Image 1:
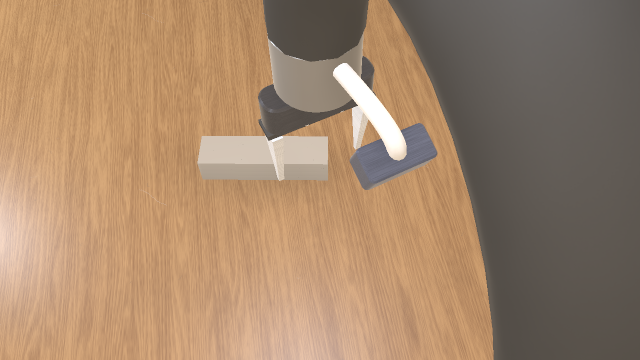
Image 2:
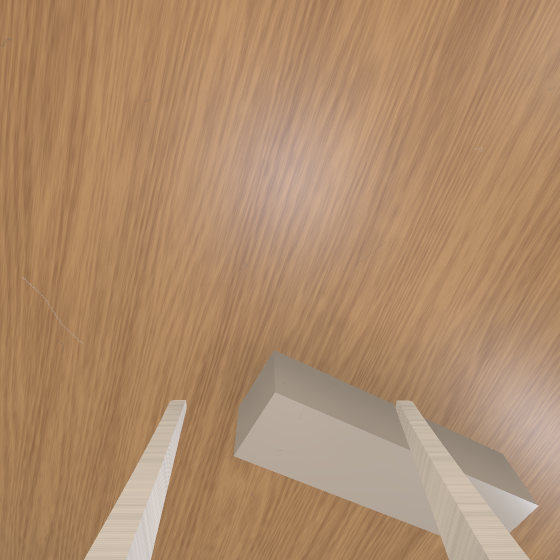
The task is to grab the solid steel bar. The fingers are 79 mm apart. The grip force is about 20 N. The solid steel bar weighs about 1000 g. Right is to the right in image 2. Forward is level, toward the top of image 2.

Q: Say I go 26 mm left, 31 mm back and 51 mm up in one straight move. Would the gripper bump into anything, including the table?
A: No.
